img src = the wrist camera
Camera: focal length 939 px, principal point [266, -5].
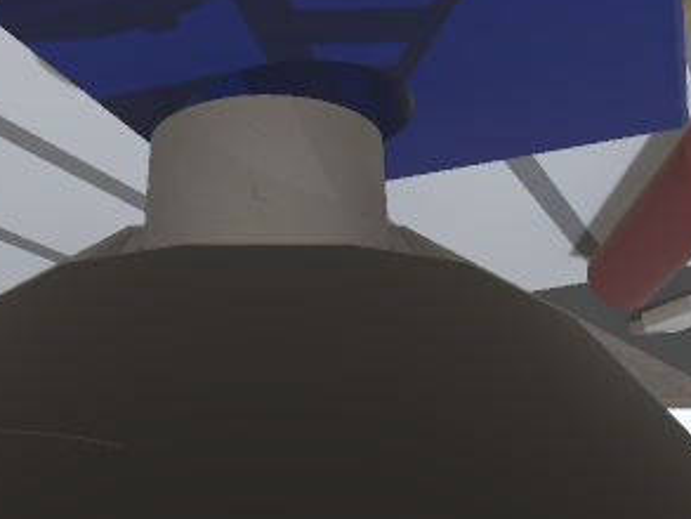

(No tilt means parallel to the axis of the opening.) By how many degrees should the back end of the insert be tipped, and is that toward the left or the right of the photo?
2°, toward the right.

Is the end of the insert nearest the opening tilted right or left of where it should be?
right

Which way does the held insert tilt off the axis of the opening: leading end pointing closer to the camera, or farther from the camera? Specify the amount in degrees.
0°

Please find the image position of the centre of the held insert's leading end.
[266, 147]

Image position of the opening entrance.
[298, 116]

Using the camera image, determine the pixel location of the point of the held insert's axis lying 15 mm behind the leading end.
[266, 232]

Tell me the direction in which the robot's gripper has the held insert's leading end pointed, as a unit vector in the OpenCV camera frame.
[0.00, -0.84, 0.54]

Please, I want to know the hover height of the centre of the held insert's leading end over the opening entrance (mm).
6 mm

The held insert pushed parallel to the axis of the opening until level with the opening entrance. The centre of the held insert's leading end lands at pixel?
[265, 117]

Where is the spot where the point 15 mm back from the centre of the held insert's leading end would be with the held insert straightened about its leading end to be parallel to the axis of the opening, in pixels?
[269, 232]
